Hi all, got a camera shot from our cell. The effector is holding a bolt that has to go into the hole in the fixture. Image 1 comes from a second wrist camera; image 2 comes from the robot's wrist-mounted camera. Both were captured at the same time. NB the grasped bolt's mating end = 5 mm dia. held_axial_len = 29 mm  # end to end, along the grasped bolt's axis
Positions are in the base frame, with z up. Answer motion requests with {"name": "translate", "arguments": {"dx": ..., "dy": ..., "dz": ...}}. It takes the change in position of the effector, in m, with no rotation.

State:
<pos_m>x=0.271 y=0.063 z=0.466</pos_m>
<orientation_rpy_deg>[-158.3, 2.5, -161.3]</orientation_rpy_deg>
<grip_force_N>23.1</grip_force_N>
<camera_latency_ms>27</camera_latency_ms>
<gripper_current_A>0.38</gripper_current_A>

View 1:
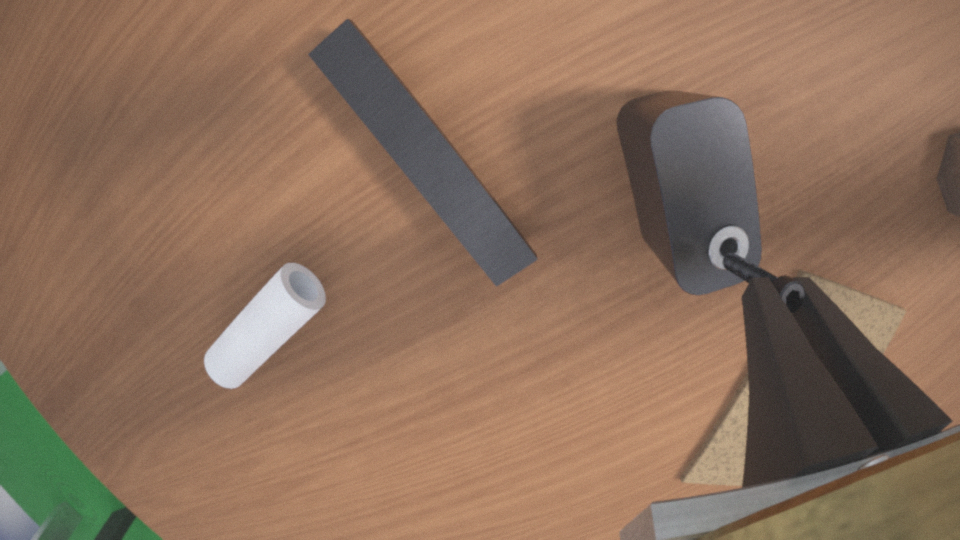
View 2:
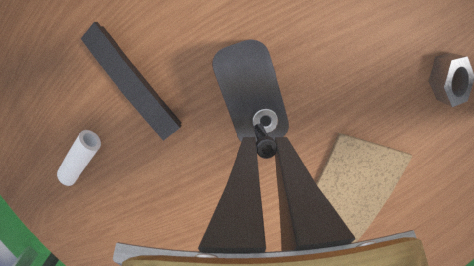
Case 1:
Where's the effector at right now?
x=0.271 y=0.063 z=0.466

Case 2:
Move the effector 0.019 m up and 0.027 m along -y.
{"name": "translate", "arguments": {"dx": 0.000, "dy": -0.027, "dz": 0.019}}

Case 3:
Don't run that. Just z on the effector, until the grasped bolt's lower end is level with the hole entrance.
{"name": "translate", "arguments": {"dx": 0.000, "dy": 0.000, "dz": -0.008}}
